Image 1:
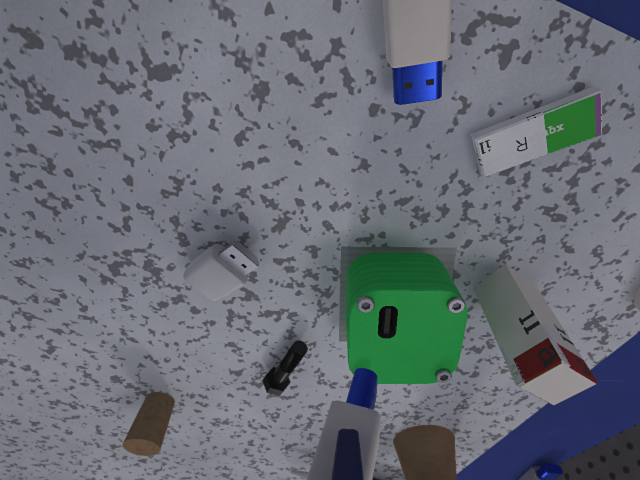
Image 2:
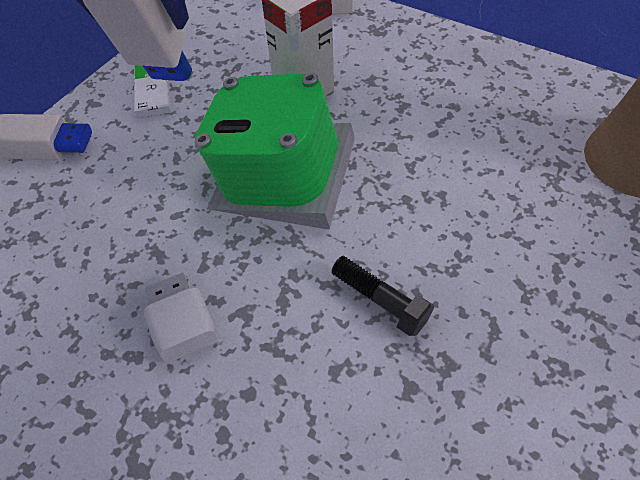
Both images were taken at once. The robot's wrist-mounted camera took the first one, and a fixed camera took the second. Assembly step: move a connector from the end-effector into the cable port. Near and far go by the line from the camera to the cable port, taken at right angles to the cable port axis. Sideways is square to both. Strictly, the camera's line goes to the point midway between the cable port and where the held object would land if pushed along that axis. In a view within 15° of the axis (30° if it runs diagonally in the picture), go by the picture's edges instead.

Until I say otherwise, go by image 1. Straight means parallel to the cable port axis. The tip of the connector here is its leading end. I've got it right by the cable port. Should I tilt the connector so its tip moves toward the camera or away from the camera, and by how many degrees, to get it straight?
Tip away from the camera, 7.3°
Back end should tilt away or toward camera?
toward
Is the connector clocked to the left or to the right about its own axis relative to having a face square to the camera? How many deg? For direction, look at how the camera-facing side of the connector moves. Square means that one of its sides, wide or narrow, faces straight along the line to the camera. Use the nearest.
Left, 7.2°
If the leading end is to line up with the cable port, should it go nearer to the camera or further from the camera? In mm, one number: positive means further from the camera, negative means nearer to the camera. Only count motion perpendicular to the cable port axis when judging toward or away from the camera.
6.6
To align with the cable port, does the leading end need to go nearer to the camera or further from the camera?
Further
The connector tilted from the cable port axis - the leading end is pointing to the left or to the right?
Right
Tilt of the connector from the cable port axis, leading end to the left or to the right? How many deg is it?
Right, 18.5°
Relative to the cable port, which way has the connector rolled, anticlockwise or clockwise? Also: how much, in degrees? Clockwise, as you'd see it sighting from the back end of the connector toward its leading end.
Anticlockwise, 0.8°
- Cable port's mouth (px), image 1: (387, 322)
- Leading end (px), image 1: (365, 384)
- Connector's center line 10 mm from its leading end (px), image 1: (357, 418)
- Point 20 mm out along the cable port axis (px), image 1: (396, 362)
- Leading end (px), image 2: (170, 71)
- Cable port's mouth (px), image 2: (232, 126)
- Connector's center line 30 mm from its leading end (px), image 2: (128, 4)
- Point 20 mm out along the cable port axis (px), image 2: (211, 81)
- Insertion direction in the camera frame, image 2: [0.23, 0.59, 0.77]
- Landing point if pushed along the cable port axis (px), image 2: (210, 147)
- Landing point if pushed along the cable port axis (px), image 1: (358, 311)
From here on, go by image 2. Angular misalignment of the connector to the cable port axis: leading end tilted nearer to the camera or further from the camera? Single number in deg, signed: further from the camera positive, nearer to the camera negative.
19.7
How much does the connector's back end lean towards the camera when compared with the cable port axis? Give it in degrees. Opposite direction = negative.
19.7
